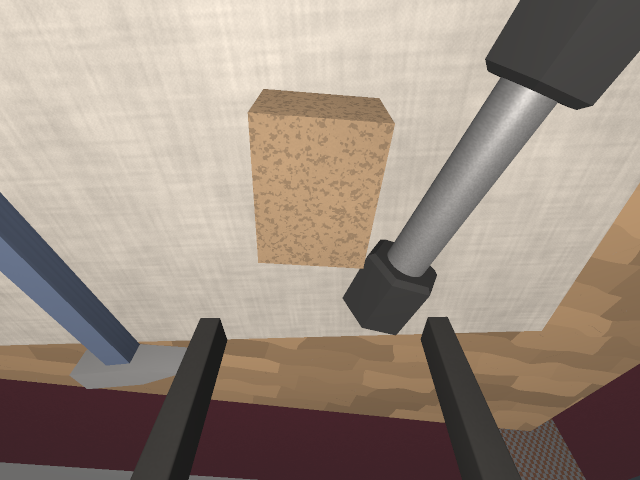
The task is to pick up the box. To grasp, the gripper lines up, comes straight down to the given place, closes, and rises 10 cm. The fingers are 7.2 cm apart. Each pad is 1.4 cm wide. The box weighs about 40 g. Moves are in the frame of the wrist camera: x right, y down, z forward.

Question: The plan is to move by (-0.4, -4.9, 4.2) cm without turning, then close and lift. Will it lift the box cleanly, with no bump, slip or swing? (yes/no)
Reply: yes

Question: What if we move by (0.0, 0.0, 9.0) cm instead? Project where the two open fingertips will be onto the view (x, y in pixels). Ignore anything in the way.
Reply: (267, 289) and (376, 288)

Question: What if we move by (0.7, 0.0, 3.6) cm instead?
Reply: (263, 307) and (413, 306)

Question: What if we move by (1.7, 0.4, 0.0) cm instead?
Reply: (272, 340) and (472, 339)

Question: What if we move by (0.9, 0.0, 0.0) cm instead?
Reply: (247, 329) and (447, 328)

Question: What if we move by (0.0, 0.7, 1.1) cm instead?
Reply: (233, 338) and (414, 337)

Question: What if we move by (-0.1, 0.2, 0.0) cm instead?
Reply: (221, 335) and (421, 334)

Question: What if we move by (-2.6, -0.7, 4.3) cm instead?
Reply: (200, 289) and (343, 289)
